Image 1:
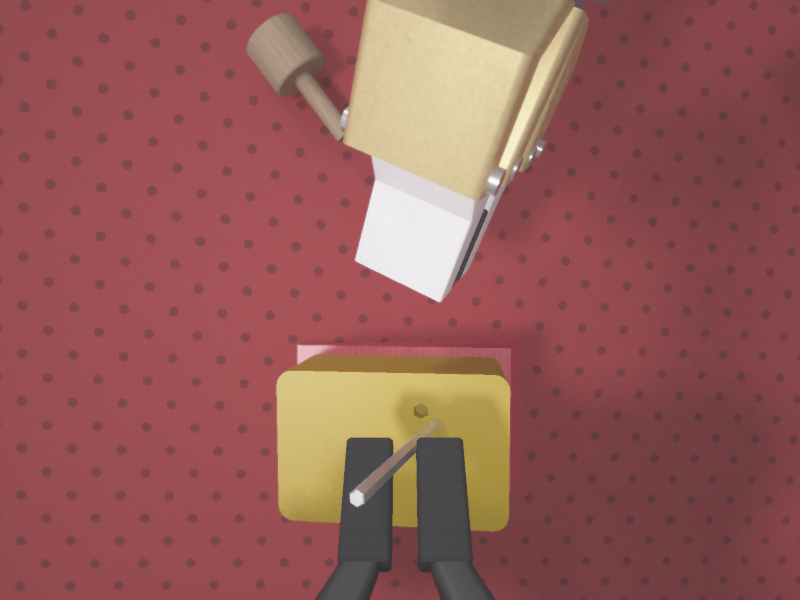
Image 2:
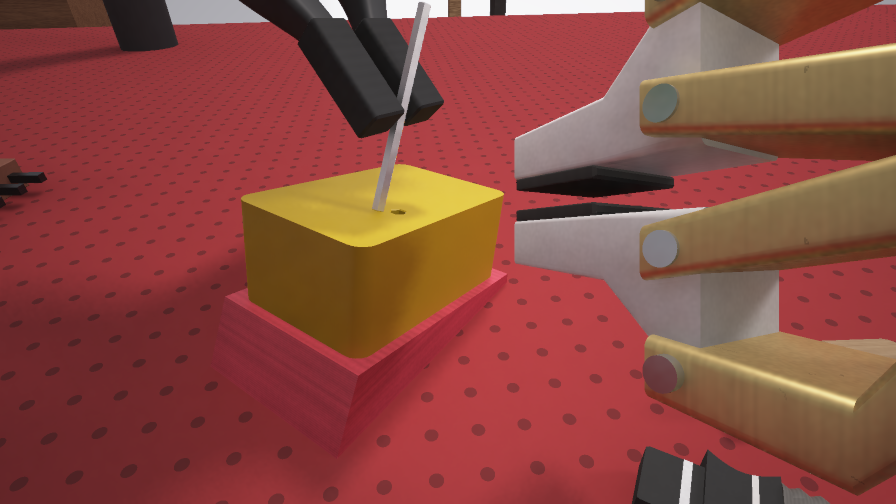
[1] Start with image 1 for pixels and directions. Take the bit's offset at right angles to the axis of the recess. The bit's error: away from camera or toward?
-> Away from the camera.
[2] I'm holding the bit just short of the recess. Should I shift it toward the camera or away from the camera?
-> I should shift it toward the camera.
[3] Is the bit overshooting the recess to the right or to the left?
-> right
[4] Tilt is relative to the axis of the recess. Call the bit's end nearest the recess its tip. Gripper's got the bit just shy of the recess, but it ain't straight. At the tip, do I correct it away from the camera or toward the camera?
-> Away
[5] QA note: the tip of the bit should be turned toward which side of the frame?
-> Left
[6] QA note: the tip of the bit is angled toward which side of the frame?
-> Right
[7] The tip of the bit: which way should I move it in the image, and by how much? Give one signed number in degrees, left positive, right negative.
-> 15°
